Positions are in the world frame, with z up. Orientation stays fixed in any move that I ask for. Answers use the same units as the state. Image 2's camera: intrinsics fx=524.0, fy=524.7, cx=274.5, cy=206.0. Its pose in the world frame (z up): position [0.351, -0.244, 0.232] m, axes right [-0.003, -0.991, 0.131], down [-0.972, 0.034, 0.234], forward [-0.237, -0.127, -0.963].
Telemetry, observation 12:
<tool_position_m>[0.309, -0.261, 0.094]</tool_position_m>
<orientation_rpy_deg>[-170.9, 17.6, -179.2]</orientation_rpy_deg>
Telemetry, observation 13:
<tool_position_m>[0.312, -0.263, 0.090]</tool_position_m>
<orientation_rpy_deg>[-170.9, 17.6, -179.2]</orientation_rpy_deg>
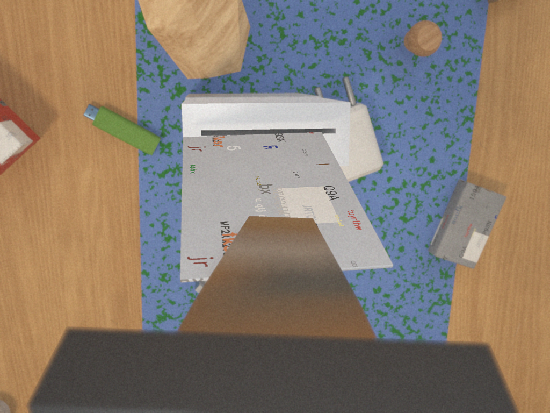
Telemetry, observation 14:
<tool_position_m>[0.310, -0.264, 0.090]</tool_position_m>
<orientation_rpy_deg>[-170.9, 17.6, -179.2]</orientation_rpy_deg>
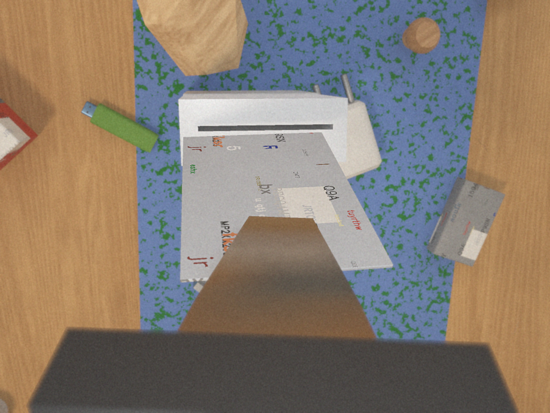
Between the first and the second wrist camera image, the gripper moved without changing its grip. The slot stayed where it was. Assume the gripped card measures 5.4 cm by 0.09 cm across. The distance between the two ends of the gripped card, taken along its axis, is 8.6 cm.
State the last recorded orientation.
[-170.9, 17.6, -179.2]
